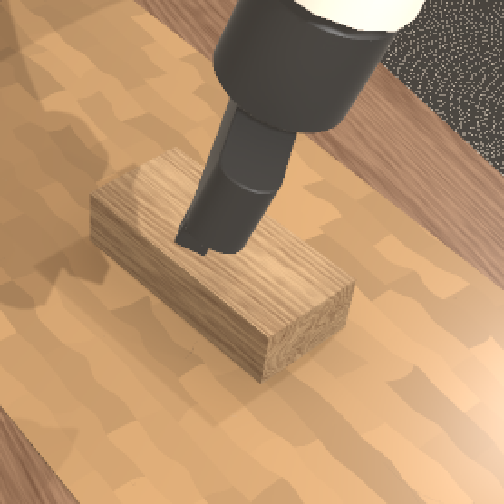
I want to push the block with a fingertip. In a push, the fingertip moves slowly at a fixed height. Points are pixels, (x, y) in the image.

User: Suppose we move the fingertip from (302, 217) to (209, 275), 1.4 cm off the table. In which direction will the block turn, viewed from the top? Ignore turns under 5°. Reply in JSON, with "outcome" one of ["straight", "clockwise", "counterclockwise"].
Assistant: {"outcome": "clockwise"}
